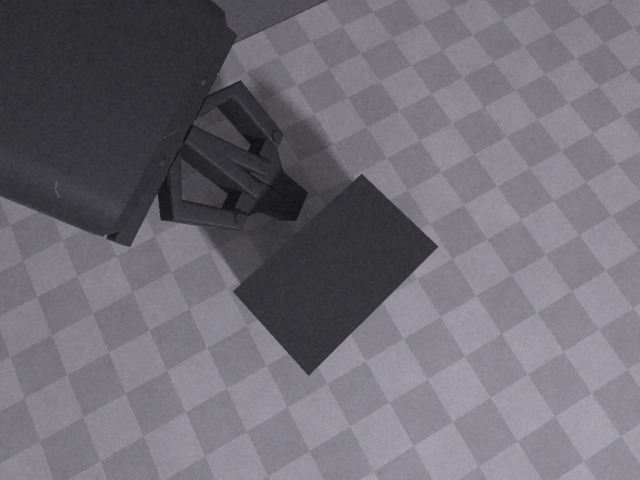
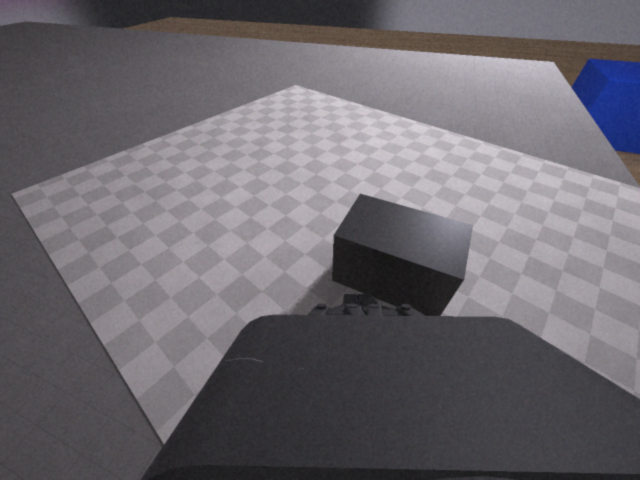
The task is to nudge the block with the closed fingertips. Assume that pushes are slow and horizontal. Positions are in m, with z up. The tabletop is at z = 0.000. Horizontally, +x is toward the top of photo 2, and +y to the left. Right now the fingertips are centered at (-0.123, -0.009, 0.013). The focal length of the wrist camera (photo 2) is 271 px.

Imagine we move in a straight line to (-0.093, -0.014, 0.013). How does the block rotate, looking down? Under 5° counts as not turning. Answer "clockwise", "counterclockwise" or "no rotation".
clockwise

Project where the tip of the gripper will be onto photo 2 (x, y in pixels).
(360, 266)

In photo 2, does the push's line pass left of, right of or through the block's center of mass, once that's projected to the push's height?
Left of it
